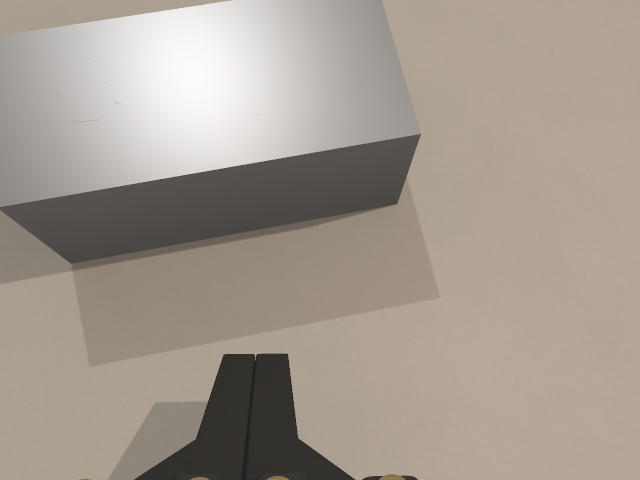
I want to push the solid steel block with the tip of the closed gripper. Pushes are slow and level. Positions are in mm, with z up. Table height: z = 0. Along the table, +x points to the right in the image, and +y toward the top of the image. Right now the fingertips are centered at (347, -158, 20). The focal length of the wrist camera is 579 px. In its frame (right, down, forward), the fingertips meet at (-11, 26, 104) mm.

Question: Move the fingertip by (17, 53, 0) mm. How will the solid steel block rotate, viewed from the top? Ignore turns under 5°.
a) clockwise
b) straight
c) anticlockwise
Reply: c

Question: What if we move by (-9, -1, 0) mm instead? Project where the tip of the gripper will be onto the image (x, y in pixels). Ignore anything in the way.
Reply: (207, 390)

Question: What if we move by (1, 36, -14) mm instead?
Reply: (274, 227)

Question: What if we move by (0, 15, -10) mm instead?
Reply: (267, 314)

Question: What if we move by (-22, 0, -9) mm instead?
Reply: (149, 388)
